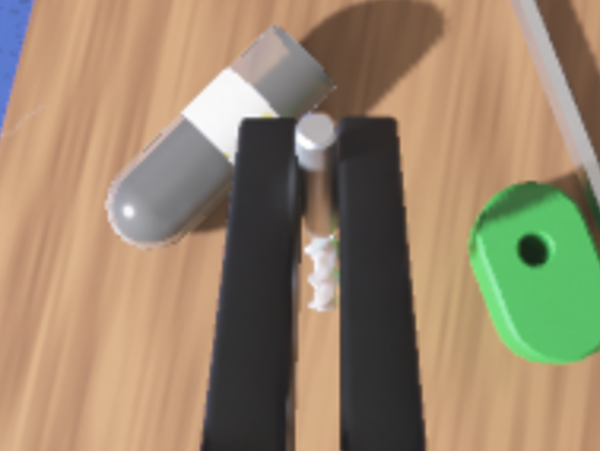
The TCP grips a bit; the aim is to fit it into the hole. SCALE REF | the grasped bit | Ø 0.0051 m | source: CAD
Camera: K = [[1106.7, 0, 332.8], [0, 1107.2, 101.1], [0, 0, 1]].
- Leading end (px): [323, 305]
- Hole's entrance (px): [535, 249]
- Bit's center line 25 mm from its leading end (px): [321, 252]
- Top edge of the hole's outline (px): [534, 232]
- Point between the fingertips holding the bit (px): [319, 168]
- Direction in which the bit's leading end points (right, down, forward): [0.01, 0.48, 0.87]
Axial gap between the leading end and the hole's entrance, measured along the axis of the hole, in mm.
Unclear from nearly end-on: roughly 0 to 17 mm. A side view would settle it.
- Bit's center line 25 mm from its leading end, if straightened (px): [315, 297]
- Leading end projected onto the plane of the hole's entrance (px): [324, 305]
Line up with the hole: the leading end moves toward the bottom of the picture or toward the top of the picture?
Up
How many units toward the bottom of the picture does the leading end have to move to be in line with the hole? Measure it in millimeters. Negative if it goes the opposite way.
-10
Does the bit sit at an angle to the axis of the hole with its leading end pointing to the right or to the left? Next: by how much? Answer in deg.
2° left
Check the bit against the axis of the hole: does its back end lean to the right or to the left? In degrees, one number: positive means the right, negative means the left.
2
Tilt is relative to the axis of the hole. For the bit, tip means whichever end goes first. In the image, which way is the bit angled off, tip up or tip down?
Tip down
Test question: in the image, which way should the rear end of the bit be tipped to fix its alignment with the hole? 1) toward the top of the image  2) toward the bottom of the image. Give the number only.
2
